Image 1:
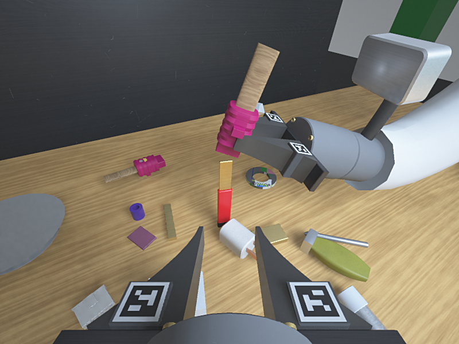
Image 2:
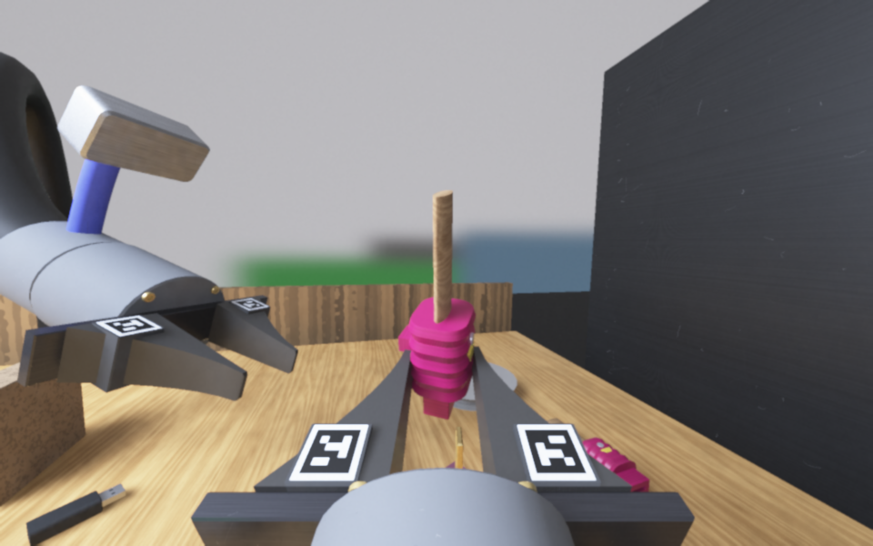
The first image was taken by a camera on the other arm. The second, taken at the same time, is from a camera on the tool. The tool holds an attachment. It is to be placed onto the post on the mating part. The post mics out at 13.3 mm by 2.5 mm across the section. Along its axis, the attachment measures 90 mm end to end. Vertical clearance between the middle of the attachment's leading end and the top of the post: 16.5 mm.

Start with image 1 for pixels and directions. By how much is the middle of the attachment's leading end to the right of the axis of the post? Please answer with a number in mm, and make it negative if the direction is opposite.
0.7
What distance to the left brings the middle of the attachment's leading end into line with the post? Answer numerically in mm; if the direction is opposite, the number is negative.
0.7
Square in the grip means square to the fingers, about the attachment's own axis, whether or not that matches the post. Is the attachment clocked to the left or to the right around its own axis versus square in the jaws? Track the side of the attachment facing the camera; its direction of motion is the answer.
left
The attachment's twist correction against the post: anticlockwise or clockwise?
The twist correction is anticlockwise.
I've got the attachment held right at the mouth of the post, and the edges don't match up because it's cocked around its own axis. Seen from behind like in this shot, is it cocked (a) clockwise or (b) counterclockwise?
a
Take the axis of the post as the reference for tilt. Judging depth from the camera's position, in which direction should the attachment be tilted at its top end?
Toward the camera's position
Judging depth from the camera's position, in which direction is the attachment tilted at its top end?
Away from the camera's position
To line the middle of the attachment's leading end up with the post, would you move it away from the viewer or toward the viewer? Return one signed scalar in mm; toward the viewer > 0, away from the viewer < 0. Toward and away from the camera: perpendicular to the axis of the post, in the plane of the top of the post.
-7.8
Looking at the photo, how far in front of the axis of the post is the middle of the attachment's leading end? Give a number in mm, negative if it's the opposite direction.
7.8
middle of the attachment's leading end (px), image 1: (227, 151)
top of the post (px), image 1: (225, 160)
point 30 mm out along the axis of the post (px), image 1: (226, 134)
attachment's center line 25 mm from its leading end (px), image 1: (236, 128)
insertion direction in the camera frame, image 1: [-0.04, 0.77, 0.64]
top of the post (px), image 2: (459, 434)
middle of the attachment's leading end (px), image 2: (443, 397)
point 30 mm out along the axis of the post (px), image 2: (461, 370)
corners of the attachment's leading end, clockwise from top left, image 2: (438, 378), (461, 383), (448, 420), (422, 414)
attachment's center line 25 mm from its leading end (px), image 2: (443, 352)
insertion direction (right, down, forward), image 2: [-0.02, 1.00, 0.09]
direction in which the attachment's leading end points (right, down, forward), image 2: [0.00, 0.92, 0.38]
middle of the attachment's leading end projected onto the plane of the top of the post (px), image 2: (442, 432)
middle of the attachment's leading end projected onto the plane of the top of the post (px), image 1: (226, 165)
